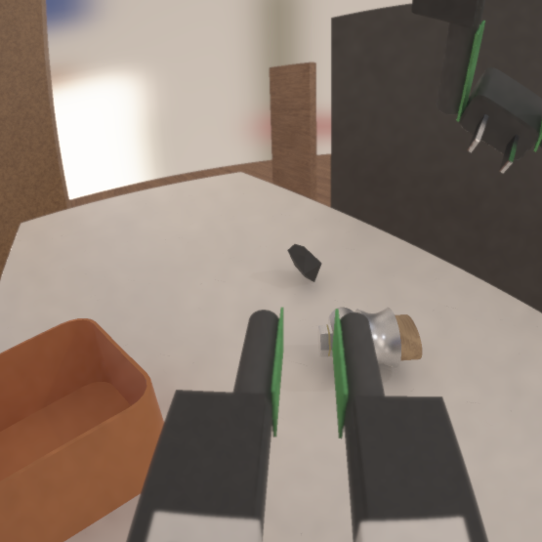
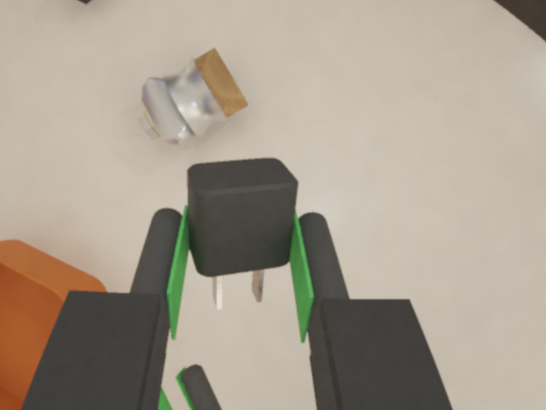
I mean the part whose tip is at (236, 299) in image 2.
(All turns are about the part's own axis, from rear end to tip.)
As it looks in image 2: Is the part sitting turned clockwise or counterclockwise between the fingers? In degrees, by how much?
Counterclockwise, 15.4°

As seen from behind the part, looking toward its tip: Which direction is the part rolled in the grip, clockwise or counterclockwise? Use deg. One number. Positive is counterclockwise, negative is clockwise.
15.4
